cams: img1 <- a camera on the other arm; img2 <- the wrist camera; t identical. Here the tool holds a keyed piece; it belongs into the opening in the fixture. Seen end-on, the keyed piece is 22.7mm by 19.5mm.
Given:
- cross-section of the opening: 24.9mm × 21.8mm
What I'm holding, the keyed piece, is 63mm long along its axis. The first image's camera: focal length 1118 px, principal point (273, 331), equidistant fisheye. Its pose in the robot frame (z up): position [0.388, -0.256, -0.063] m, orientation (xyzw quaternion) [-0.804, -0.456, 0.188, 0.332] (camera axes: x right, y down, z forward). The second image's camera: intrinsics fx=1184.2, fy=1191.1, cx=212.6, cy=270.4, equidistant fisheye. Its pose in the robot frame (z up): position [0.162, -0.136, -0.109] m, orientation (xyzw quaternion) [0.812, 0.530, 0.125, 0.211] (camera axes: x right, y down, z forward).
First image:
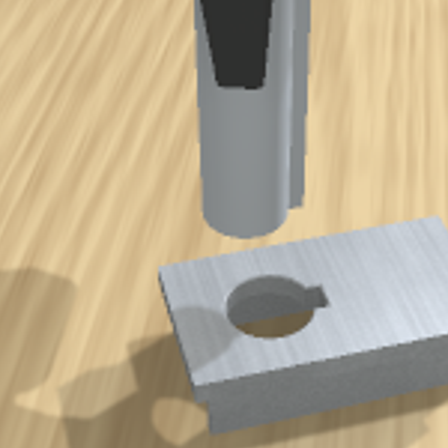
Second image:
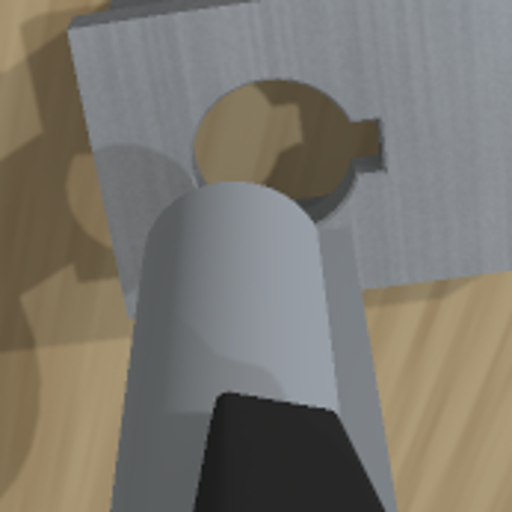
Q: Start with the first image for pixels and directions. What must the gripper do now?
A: Tilt the keyed piece's rear end 2° further from the camera, pivoting on its tip. Move the keyed piece 5 mm to the right. Then push it straight in.

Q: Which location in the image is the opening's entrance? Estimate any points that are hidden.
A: (269, 305)

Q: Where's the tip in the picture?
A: (245, 209)

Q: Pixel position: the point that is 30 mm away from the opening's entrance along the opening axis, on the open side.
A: (269, 209)

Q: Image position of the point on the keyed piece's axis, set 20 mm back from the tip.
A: (244, 139)

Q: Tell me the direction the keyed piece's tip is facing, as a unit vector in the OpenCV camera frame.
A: [-0.01, 0.68, 0.74]

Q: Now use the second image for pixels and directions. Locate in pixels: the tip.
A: (233, 263)

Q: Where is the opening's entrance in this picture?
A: (275, 160)

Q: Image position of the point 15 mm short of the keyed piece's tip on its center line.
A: (233, 341)

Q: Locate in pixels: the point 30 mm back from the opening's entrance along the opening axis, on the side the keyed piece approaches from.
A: (282, 270)

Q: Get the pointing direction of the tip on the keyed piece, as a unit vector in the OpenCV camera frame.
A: [0.02, -0.51, 0.86]

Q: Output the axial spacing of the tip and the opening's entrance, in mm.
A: 30

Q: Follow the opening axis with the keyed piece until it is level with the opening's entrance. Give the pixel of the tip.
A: (234, 154)

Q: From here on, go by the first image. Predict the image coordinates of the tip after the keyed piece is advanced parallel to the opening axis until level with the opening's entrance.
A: (247, 305)

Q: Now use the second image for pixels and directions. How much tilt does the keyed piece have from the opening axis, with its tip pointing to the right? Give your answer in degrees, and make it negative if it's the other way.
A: 0
